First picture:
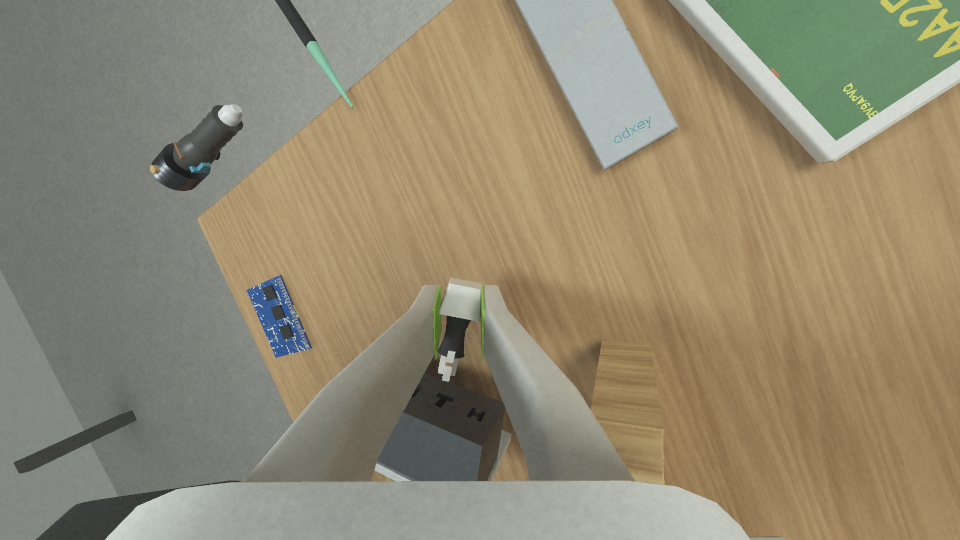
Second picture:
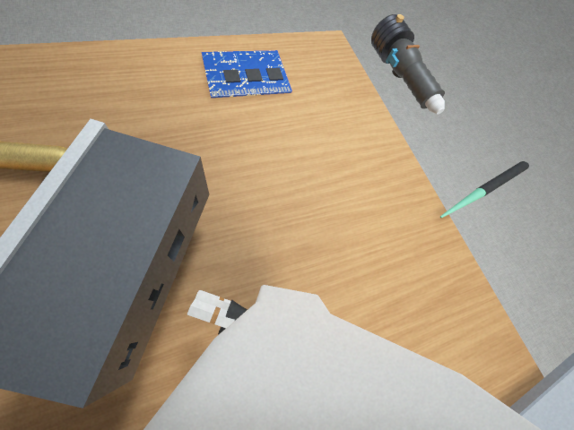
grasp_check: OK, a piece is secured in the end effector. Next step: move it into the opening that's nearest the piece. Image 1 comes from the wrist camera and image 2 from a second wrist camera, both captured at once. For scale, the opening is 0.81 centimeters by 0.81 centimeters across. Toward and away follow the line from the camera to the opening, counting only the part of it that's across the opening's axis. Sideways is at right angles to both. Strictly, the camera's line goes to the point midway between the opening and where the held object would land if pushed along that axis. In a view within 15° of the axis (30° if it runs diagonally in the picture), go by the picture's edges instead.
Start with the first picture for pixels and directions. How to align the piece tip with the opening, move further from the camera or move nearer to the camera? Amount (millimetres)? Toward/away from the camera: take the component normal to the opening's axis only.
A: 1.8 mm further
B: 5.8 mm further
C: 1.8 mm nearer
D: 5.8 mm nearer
C
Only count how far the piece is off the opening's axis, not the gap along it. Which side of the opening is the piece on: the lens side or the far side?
the far side
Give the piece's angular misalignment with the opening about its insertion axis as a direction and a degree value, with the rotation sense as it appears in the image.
anticlockwise 24.2 deg
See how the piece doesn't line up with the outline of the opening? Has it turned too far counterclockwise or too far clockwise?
counterclockwise
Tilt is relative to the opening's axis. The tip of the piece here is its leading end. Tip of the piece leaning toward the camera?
Yes
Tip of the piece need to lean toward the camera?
No
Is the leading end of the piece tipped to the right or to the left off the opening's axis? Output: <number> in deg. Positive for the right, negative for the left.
-6.0
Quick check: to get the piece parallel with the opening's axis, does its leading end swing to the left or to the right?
right
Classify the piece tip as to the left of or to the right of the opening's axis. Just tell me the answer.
right
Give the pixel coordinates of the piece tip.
[446, 376]
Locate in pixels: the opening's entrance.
[442, 400]
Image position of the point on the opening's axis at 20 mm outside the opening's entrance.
[445, 360]
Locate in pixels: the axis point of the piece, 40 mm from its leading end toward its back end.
[464, 289]
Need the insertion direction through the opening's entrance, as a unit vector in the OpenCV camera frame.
[-0.11, 0.95, 0.29]
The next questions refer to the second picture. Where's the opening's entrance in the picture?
[154, 295]
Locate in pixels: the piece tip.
[192, 305]
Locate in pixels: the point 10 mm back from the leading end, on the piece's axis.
[221, 315]
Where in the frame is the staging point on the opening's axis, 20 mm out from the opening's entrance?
[218, 312]
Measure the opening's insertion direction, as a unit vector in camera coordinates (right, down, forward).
[-0.96, -0.28, -0.05]
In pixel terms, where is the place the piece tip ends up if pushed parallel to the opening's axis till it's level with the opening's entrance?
[156, 295]
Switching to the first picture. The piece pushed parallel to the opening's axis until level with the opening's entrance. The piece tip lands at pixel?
[444, 398]
